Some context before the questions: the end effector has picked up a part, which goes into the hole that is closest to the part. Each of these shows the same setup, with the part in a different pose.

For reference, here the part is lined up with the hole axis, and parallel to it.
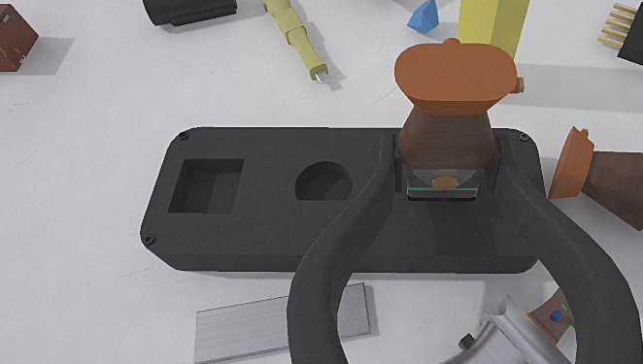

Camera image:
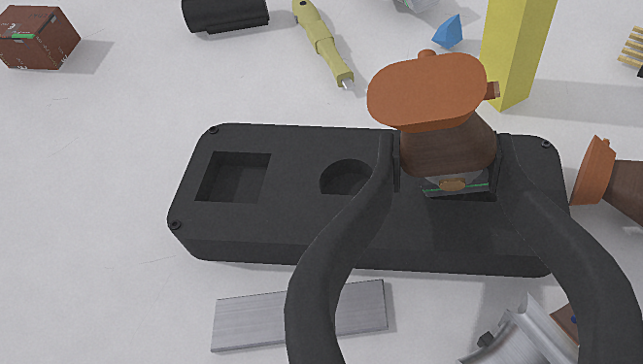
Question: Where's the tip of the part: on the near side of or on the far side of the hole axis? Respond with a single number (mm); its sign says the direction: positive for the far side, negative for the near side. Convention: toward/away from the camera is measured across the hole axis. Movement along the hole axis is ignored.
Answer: 0.0

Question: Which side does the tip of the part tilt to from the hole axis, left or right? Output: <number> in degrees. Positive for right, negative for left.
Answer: 12

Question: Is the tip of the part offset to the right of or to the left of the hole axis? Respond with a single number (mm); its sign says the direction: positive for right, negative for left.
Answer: -2.5

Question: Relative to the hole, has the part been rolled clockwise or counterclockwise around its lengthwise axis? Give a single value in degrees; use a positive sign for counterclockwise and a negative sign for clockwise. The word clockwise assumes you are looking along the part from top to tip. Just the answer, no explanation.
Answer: 3

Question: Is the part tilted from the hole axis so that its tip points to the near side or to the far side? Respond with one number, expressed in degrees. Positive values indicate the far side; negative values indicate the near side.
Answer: 13

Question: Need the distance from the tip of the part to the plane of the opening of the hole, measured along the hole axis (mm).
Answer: 4.3

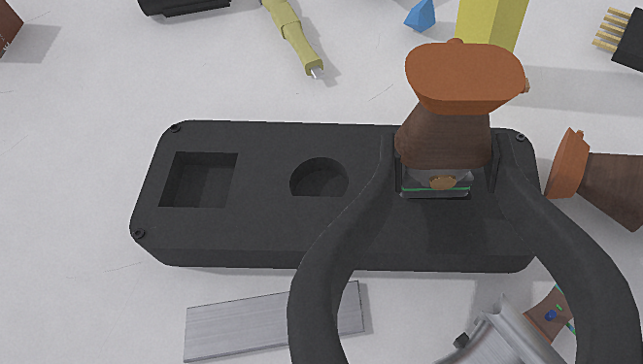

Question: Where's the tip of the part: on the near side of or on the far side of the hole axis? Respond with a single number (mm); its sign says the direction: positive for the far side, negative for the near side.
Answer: -0.8

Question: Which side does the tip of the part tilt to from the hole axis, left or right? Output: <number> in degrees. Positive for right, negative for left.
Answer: -4

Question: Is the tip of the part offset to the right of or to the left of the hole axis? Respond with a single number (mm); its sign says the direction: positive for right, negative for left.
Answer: -2.3

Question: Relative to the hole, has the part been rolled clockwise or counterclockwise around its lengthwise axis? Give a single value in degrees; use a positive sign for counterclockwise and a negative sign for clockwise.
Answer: 5

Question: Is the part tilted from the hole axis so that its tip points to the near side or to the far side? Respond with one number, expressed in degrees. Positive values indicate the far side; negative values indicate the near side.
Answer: -1

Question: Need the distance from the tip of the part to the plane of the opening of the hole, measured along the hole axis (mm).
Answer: 1.0

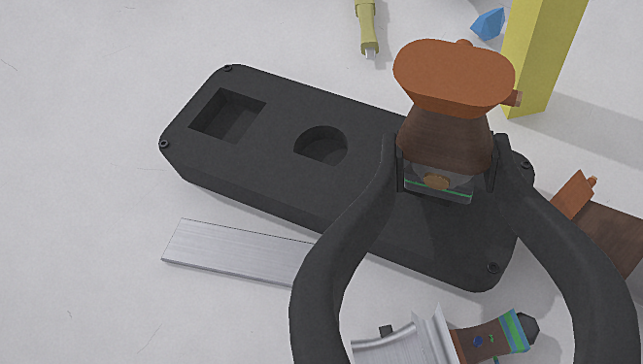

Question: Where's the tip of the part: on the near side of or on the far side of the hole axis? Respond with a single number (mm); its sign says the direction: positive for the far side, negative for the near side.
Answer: -1.8

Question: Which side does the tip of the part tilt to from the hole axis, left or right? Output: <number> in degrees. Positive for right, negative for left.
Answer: 0

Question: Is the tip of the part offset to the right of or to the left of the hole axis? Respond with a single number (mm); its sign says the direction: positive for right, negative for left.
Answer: 6.8

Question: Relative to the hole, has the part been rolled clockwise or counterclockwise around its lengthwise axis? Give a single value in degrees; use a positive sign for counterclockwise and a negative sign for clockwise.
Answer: 6

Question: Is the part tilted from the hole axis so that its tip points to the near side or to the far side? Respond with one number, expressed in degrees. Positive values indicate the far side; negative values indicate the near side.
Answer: 0

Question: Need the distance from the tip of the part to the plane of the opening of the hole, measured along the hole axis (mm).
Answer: 3.6

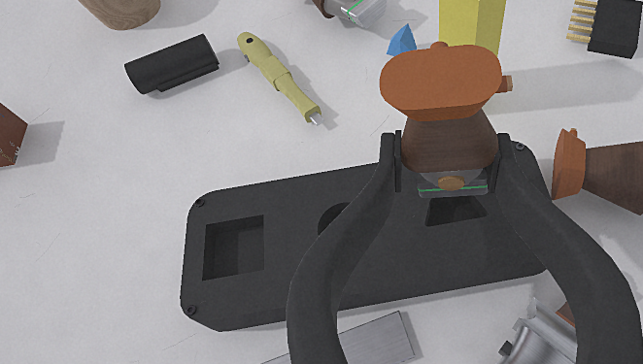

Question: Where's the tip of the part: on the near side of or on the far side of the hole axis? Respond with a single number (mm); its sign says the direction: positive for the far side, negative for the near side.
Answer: 2.5

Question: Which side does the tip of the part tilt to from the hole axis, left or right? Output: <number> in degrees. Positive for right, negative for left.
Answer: 5

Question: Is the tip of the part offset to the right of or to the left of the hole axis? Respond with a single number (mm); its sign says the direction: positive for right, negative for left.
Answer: -0.9

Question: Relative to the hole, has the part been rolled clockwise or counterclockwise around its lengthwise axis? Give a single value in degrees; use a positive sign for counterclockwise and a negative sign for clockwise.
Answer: -10

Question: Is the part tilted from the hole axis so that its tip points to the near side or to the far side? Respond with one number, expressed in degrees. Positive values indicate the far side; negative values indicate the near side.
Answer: 2

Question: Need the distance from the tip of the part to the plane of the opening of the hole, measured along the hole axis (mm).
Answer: 18.1

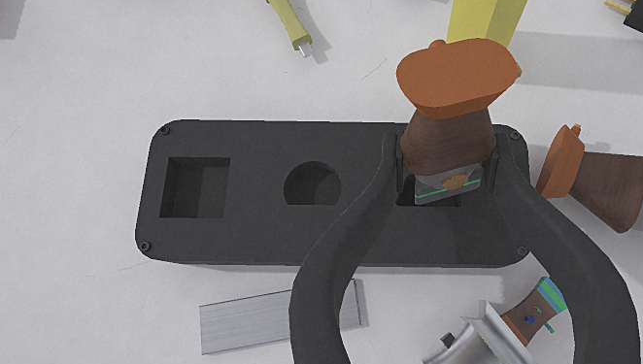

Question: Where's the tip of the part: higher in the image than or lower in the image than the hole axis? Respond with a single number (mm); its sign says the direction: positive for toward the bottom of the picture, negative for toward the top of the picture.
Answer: -1.7

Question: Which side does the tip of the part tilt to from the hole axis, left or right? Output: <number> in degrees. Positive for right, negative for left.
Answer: 1

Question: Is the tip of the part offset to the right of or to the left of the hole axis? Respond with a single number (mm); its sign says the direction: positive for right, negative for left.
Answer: 5.4

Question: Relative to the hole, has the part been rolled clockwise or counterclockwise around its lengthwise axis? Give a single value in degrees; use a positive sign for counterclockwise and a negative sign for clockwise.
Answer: 18

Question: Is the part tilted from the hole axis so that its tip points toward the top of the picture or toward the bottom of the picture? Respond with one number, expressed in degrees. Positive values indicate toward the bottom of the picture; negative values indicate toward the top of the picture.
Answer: 16

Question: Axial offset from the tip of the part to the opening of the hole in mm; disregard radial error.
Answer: Unclear from nearly end-on: about 0 to 13 mm. A side view would help.
